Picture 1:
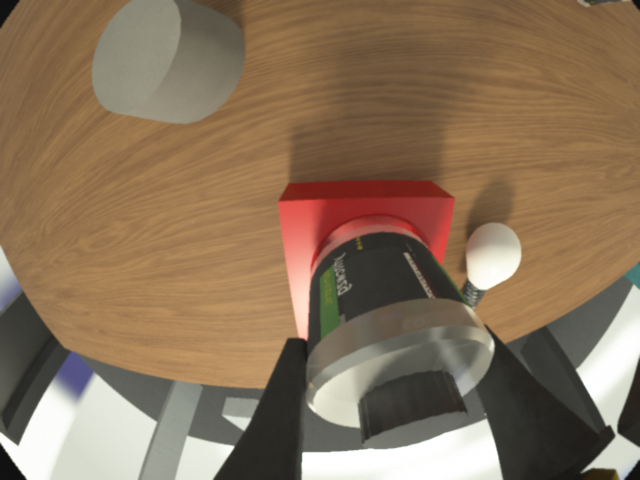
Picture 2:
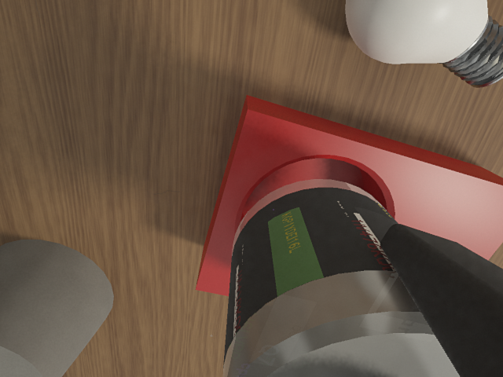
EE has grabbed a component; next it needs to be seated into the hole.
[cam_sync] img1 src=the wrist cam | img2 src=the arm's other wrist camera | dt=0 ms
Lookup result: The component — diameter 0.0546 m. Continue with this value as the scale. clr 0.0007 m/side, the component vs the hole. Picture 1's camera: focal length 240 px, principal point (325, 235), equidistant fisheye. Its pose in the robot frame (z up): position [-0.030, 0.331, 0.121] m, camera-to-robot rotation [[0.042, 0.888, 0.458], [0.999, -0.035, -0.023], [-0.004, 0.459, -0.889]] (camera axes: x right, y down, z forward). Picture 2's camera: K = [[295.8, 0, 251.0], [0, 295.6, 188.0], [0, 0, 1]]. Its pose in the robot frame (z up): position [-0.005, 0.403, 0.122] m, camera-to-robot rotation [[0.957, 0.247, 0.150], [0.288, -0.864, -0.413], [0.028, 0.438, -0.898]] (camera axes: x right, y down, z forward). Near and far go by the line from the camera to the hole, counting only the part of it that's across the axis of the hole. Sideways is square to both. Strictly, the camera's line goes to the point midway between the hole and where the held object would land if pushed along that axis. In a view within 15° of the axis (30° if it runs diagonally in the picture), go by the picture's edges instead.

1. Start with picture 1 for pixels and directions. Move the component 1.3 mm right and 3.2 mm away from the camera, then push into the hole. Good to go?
Not yet. Tilt the component's back end 2° left, pivoting on its leading end. Then make that move, and guide it straight in.
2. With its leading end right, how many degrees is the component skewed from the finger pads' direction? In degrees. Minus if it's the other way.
-2
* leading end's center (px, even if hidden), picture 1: (372, 280)
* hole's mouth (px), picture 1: (373, 271)
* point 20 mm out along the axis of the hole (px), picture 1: (381, 300)
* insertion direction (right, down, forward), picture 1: [0.00, -0.46, 0.89]
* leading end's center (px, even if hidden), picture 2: (311, 249)
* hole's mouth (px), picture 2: (314, 230)
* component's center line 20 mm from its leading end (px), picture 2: (325, 291)
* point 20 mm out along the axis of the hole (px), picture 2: (328, 266)
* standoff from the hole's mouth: 10.0 mm
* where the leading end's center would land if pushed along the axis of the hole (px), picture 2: (305, 233)
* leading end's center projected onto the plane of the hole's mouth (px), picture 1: (369, 267)
